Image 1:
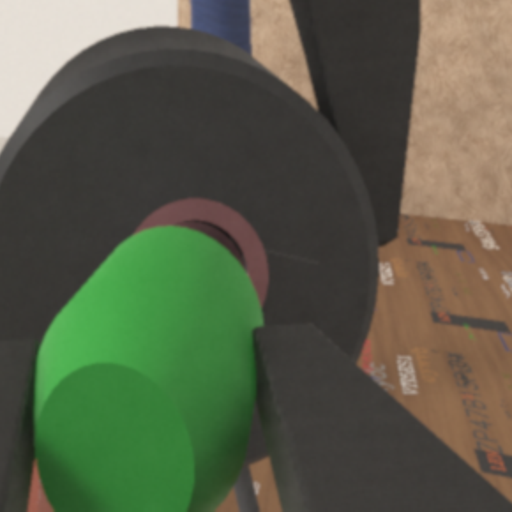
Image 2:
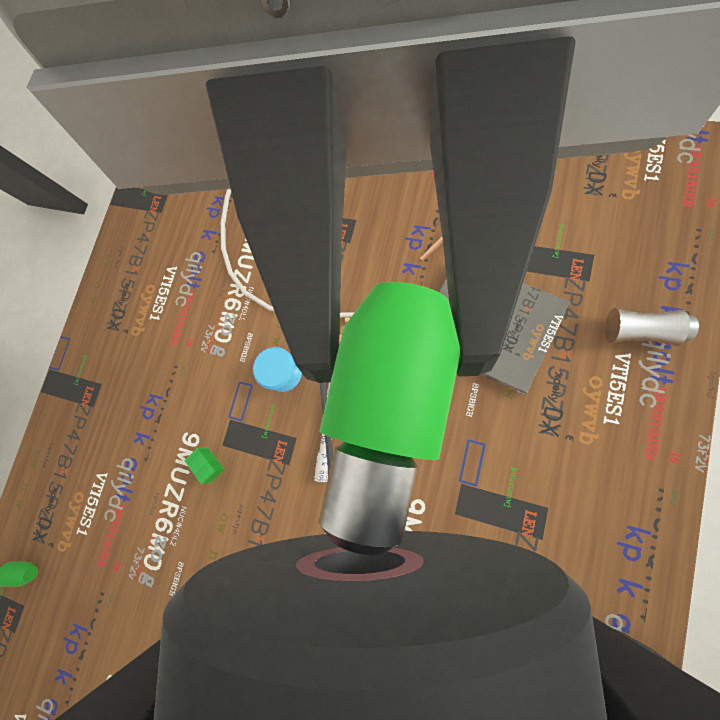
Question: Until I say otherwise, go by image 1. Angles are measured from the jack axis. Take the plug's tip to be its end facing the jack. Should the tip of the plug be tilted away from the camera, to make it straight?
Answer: No
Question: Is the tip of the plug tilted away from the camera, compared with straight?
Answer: Yes
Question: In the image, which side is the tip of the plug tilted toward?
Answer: Right
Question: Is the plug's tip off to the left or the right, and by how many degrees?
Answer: The right, 13.4°
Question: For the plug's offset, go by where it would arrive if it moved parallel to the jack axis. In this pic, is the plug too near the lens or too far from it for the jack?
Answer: Too near
